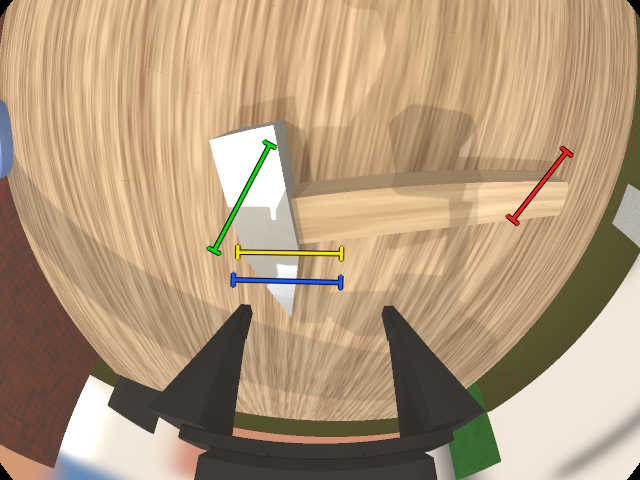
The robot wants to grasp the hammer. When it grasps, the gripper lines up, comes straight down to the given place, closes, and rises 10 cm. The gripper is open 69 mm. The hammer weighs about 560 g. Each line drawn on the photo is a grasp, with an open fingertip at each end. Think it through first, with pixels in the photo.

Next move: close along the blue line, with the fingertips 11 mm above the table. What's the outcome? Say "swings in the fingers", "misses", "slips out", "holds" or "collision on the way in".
Open fingertips: (233, 279) and (340, 282)
Way in: clear.
The fingers overlap it by 17 mm from their tips.
Width at the pads: 10 mm
Once gripped, the pads press on it about 15° from head-on.
Weight: about 560 g
Center of mass: (288, 210), 50 mm horizontally from the middle of where it's gripped
That's more twist than the pads can resist.
Answer: swings in the fingers
